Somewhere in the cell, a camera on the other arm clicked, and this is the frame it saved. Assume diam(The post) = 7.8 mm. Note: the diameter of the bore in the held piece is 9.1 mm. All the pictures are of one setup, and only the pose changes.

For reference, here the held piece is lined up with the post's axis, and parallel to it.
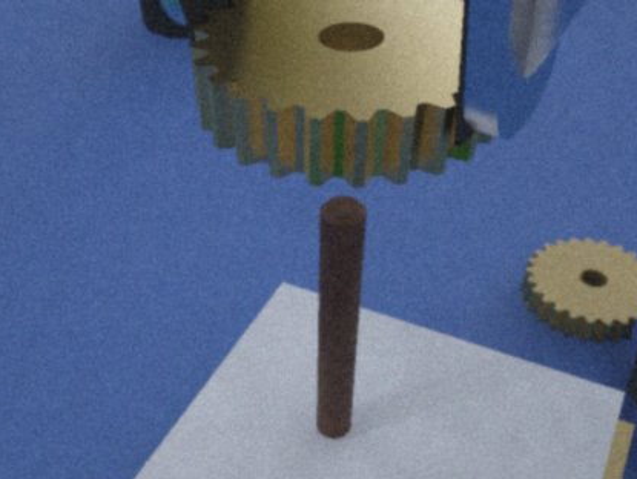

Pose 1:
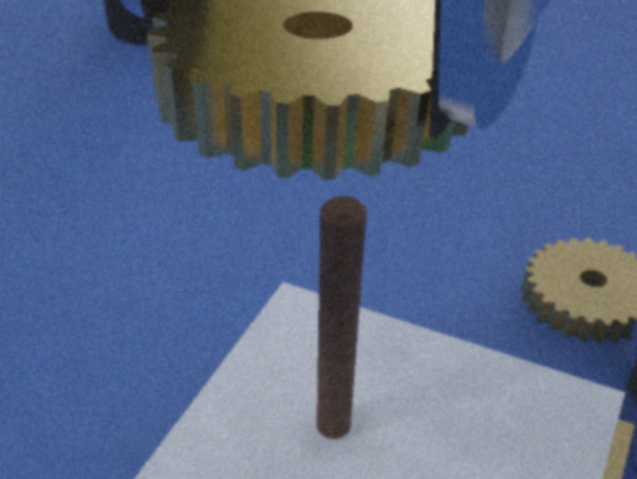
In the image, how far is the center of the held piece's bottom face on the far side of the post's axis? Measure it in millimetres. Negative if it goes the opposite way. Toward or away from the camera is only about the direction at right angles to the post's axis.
-4
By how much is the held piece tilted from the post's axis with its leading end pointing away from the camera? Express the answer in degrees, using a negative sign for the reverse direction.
-2
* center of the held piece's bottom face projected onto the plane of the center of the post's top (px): (314, 221)
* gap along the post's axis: 22 mm

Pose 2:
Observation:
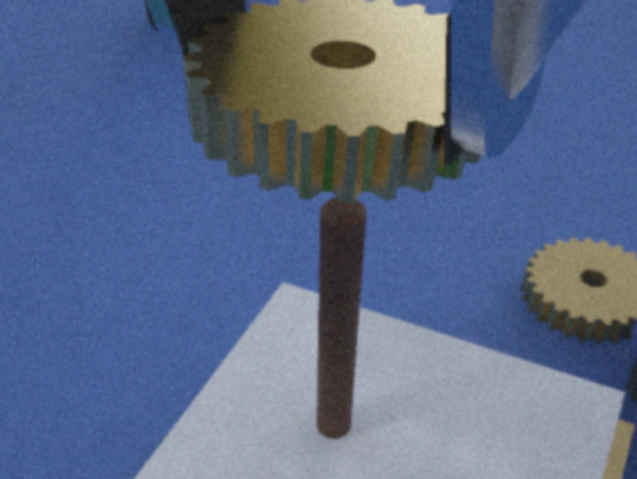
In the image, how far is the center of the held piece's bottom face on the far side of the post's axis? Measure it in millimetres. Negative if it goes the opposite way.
-1
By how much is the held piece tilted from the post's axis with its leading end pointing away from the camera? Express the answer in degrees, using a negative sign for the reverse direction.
-2
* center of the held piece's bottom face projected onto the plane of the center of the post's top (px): (335, 207)
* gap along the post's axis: 16 mm

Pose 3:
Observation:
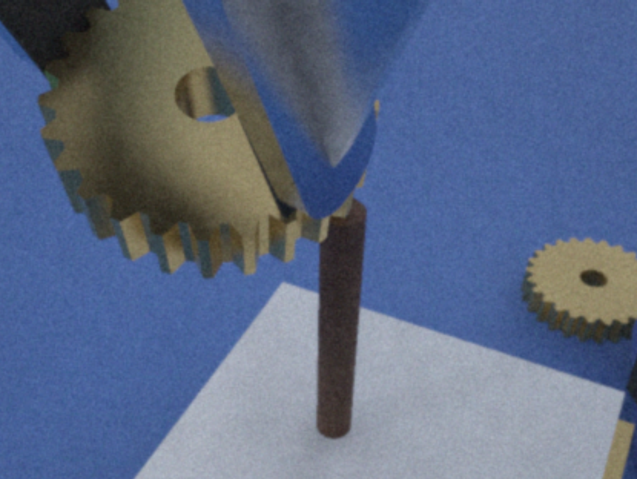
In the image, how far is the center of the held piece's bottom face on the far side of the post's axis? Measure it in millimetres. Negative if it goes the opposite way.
-7
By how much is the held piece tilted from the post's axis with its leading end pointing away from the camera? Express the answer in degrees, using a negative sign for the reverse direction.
+20
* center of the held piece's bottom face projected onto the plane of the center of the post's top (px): (223, 235)
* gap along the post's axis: 17 mm

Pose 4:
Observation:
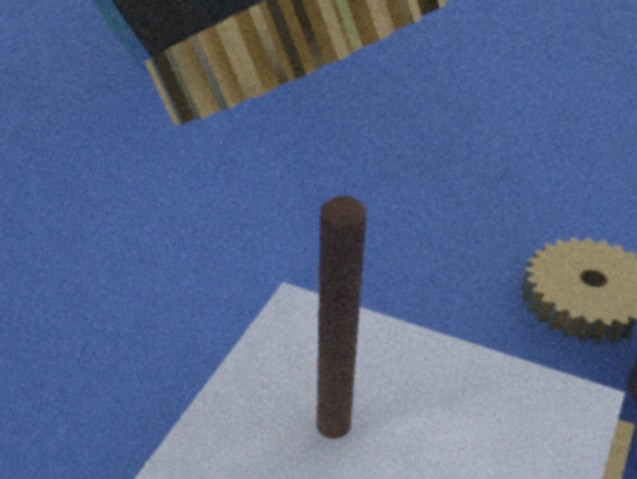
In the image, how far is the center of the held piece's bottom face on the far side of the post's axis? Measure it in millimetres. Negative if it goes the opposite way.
+4
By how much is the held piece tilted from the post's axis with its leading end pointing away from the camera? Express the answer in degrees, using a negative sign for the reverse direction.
-21
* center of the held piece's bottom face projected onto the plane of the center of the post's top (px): (309, 189)
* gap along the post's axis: 22 mm

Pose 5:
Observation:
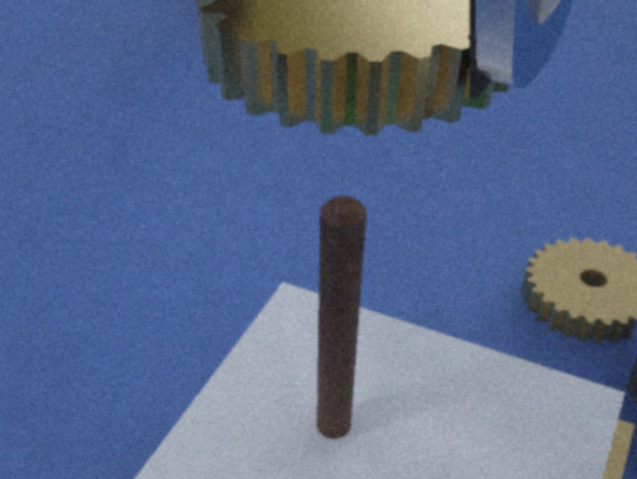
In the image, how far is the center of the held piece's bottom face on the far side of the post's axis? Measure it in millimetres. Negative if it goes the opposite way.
+2
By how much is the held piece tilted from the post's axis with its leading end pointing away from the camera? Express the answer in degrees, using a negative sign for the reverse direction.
0
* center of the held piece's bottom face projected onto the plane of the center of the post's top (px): (351, 196)
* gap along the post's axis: 24 mm
